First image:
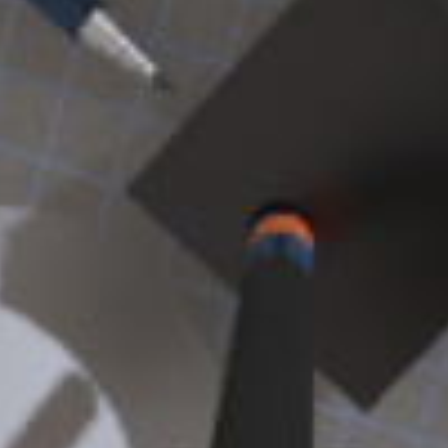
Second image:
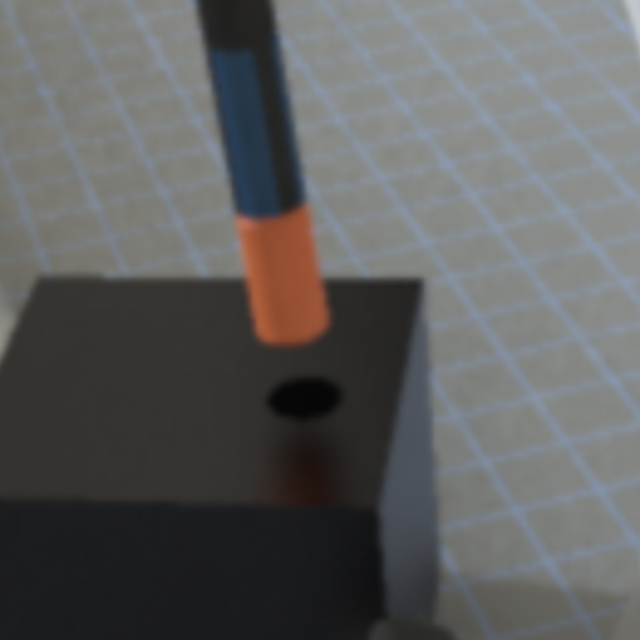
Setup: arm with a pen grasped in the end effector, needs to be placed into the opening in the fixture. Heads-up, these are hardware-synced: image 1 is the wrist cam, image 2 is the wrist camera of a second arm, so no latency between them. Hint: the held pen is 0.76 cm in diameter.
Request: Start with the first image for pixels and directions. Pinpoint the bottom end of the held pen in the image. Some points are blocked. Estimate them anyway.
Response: (281, 242)
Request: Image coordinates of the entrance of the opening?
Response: (279, 231)
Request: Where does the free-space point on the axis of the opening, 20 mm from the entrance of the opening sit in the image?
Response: (255, 257)
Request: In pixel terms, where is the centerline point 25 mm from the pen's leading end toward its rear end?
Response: (278, 276)
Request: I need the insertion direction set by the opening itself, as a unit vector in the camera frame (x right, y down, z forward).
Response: [0.13, -0.17, 0.98]
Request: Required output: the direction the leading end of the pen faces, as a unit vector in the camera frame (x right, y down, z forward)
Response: [0.00, -0.17, 0.99]
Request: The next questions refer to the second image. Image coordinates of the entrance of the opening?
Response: (304, 398)
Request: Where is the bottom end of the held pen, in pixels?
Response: (294, 334)
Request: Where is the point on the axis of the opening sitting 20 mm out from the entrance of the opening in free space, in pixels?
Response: (289, 235)
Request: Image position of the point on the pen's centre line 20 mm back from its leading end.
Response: (262, 158)
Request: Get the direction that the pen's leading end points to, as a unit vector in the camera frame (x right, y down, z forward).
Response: [0.18, 0.87, 0.45]
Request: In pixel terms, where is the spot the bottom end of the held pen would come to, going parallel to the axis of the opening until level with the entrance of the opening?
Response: (299, 392)
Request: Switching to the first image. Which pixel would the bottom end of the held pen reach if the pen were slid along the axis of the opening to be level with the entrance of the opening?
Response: (289, 233)
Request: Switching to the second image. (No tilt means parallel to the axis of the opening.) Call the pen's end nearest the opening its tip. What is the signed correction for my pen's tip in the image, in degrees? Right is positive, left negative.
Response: -4°
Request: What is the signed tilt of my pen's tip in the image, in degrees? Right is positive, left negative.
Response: 4°
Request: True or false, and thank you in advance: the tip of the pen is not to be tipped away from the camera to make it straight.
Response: False
